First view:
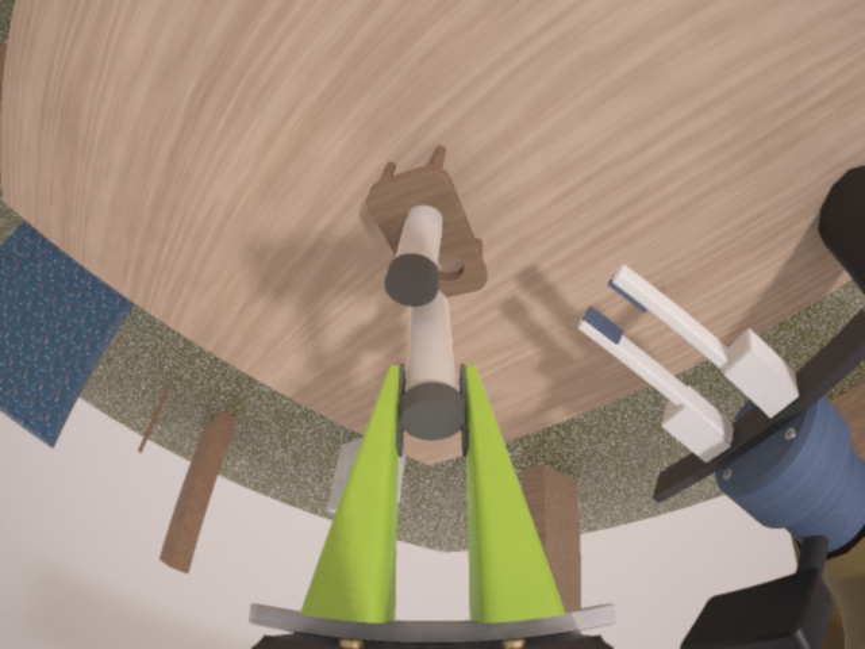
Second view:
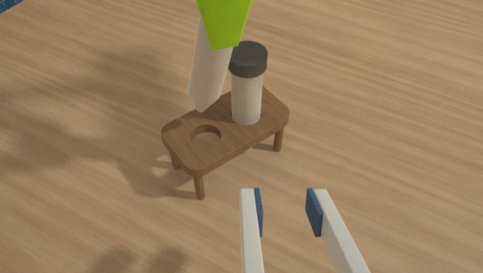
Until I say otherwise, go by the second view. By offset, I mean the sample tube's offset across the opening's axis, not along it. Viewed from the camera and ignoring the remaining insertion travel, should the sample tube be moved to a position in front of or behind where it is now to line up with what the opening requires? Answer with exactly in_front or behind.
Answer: in_front
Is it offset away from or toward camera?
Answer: Away
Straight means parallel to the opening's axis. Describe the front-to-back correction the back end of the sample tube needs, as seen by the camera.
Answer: Leaning away from the camera
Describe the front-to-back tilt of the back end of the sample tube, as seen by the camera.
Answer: Leaning toward the camera
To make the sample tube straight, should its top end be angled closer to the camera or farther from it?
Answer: It should be angled farther from the camera.
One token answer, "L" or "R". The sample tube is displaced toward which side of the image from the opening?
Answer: L
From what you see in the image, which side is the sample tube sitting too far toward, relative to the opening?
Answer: The left
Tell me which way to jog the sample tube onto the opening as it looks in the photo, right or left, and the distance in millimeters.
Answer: Right, 1.1 millimeters
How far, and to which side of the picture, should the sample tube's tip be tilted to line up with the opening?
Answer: 12° to the right
